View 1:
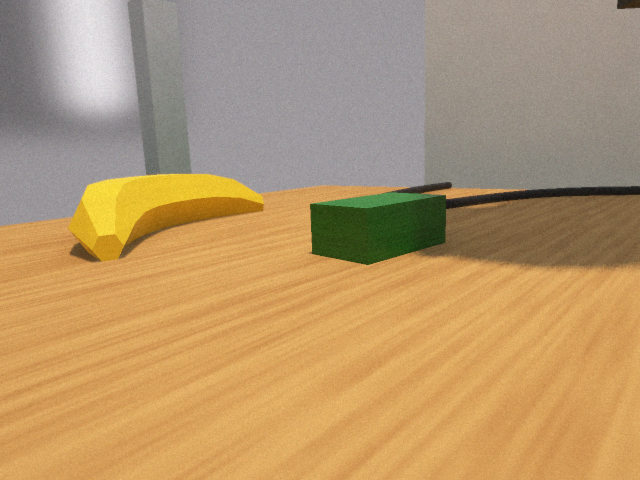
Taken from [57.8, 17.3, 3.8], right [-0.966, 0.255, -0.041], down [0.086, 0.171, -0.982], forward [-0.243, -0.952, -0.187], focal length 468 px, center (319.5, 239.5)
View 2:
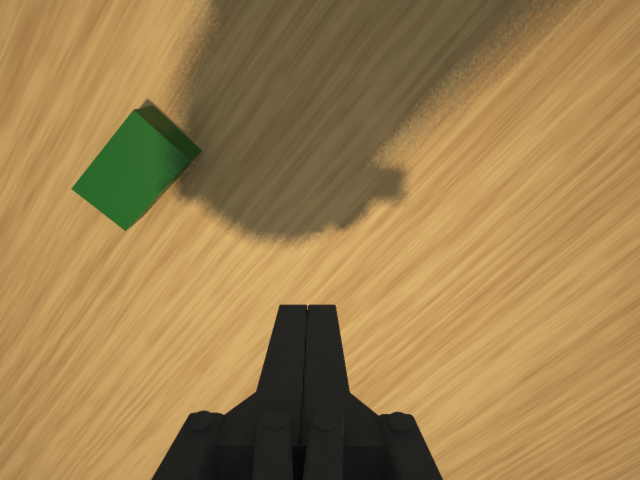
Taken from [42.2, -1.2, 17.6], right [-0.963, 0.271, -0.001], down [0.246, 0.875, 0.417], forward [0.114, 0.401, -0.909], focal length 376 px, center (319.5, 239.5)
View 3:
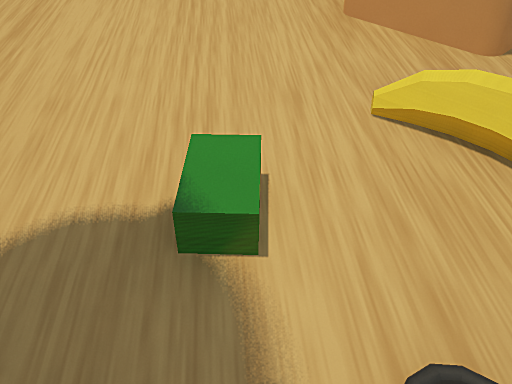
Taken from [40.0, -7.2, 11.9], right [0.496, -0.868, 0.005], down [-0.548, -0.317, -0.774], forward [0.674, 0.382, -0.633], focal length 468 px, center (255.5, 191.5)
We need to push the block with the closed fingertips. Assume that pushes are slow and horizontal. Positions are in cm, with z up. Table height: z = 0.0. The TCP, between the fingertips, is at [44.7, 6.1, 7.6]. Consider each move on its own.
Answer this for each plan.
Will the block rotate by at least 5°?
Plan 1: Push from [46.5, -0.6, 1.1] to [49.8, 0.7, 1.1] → Yes
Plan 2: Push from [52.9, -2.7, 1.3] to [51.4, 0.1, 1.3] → No
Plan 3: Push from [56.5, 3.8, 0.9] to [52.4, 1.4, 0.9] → No
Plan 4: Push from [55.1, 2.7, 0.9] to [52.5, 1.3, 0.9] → No
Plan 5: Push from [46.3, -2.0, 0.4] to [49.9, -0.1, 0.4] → No
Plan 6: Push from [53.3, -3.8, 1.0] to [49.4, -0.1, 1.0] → Yes
